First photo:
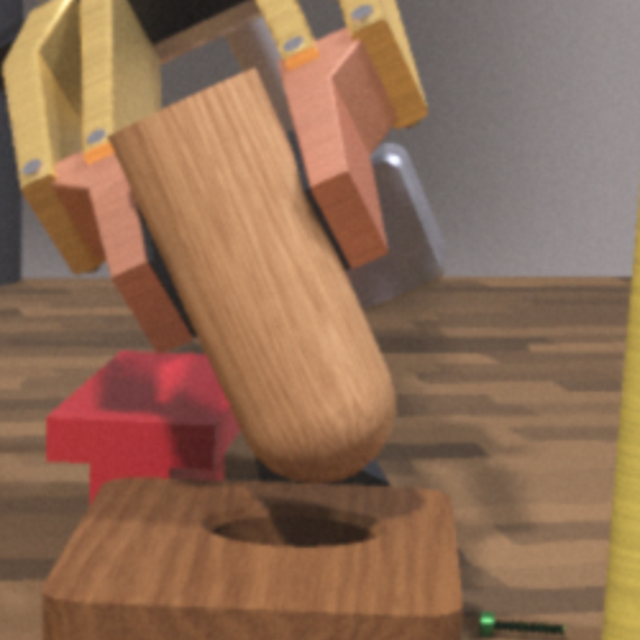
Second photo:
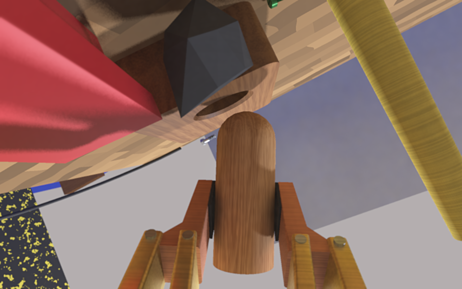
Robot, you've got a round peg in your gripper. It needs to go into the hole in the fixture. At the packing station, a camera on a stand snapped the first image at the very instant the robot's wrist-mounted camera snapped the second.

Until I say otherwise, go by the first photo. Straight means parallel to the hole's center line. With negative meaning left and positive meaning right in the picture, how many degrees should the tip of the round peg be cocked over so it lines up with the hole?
-26°
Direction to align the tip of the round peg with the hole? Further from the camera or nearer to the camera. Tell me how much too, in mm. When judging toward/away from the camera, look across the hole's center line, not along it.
Unclear from this view: somewhere between 11.0 mm nearer and 1.0 mm nearer. I'd look again from closer, or from another side.
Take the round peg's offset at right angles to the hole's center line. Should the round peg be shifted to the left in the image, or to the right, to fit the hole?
It should be shifted to the left.
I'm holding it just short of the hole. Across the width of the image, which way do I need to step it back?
To the left.
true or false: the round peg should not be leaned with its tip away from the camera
false
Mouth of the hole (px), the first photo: (294, 525)
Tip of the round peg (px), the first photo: (347, 474)
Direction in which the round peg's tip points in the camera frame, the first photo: [0.41, 0.89, 0.19]
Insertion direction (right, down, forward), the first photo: [-0.02, 0.96, 0.27]
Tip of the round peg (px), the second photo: (246, 112)
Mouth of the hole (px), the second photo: (223, 106)
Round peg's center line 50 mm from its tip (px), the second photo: (244, 205)
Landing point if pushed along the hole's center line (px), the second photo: (239, 96)
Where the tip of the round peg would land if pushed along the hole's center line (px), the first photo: (345, 521)
